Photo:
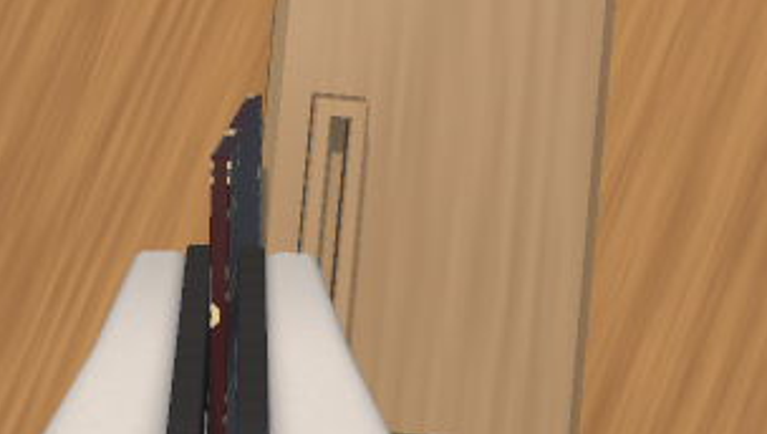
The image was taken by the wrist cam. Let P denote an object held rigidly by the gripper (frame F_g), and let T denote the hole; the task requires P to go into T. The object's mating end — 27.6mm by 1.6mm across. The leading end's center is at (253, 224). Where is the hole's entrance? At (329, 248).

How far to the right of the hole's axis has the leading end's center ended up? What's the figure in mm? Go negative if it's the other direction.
-8.3
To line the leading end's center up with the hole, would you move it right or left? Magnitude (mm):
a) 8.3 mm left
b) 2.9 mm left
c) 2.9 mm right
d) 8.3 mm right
d
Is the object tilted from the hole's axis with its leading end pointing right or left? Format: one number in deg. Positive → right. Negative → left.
5
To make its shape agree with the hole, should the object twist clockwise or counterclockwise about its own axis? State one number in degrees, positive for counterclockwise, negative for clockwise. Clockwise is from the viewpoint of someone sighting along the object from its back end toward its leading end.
-5
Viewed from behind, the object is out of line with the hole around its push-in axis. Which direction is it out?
Counterclockwise
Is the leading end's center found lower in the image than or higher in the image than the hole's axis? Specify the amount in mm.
3.3 mm higher
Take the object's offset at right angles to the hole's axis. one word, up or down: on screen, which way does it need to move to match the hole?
down
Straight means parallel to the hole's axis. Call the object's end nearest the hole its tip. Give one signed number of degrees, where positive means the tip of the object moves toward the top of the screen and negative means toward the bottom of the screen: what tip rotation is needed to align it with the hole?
-2
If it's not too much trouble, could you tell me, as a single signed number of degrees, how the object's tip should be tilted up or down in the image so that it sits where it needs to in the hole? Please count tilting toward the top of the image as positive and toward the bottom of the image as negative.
-2°
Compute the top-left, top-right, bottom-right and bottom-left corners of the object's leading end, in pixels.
(248, 94), (262, 94), (259, 355), (244, 354)
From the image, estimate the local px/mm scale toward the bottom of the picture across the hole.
9.3
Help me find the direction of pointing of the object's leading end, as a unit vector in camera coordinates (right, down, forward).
[0.09, 0.01, 1.00]
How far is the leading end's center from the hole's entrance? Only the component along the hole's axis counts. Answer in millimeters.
Hard to tell from nearly end-on: about 0 to 13 mm. A look from the side would settle it.
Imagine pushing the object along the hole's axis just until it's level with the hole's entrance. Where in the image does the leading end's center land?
(253, 217)
